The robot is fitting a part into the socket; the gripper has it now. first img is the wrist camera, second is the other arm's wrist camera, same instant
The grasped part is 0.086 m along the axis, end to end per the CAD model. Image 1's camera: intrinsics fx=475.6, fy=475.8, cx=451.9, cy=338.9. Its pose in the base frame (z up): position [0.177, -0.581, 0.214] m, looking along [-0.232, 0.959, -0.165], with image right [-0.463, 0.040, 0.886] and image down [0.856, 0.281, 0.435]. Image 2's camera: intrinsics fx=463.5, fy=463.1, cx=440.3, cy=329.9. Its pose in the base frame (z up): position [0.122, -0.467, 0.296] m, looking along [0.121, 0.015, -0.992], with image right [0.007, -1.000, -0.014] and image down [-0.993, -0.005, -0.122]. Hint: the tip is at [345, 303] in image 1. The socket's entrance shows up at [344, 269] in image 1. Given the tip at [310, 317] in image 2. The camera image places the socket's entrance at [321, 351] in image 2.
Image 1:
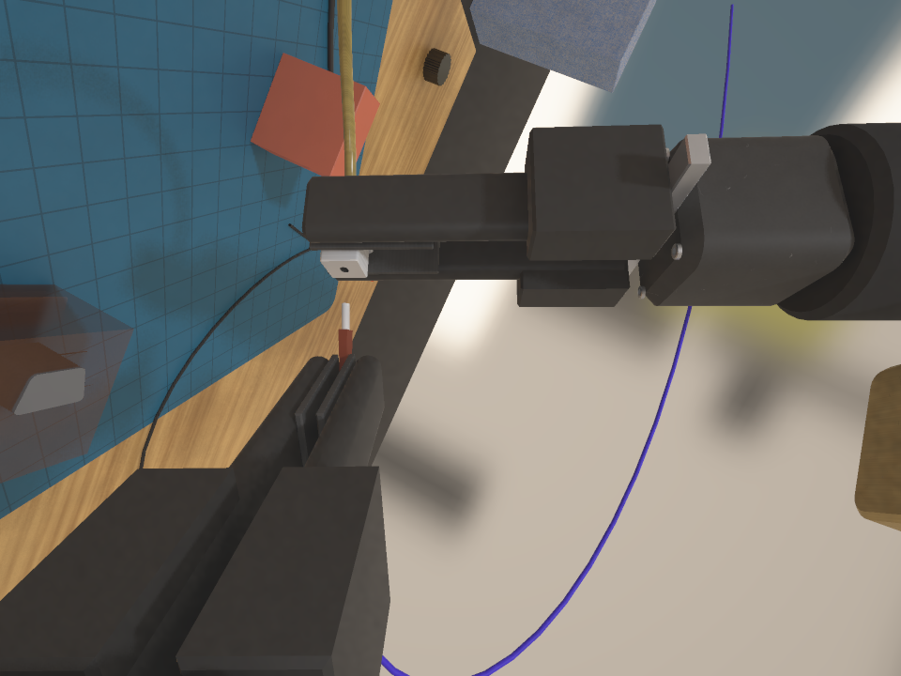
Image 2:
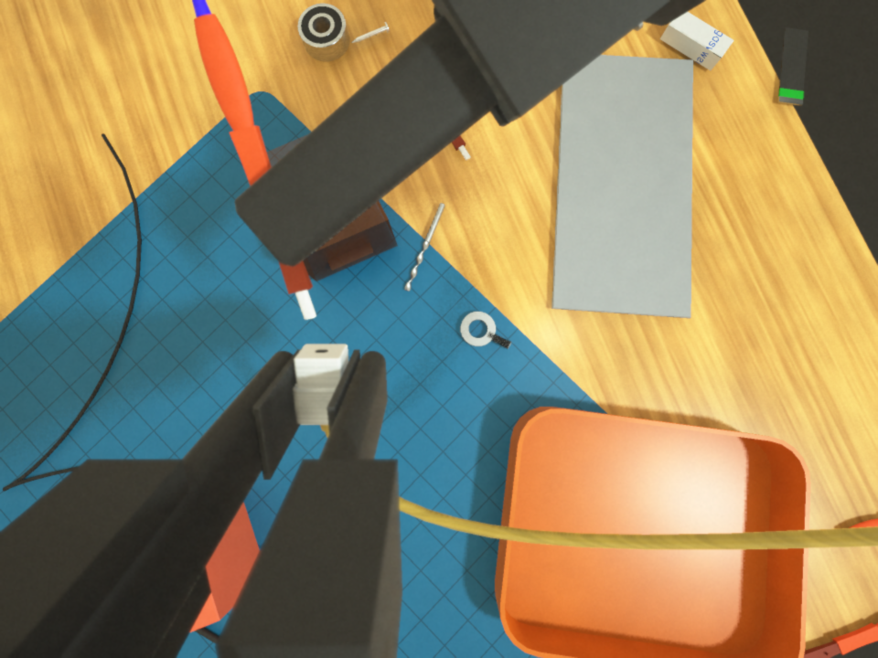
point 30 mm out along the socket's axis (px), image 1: [337, 349]
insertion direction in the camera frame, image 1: [0.01, -0.96, 0.28]
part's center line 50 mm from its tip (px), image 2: [254, 159]
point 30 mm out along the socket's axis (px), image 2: [313, 263]
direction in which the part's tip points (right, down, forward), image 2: [0.23, 0.91, 0.34]
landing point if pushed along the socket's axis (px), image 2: [314, 351]
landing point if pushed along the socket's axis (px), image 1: [348, 272]

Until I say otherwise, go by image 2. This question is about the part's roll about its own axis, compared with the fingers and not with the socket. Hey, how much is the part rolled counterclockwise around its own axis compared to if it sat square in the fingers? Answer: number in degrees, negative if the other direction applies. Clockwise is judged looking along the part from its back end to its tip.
3

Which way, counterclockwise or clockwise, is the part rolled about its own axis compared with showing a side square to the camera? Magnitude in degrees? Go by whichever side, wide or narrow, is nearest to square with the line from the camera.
Hard to tell from this view: probably between 29 deg clockwise and 8 deg counterclockwise. I'd look again from closer, or from another side.

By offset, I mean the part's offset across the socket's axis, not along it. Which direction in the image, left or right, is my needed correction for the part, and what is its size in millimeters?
Right, 2.5 mm

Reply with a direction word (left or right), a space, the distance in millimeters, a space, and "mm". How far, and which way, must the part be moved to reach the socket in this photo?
right 2.5 mm

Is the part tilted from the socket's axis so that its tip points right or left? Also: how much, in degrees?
right, 13 deg
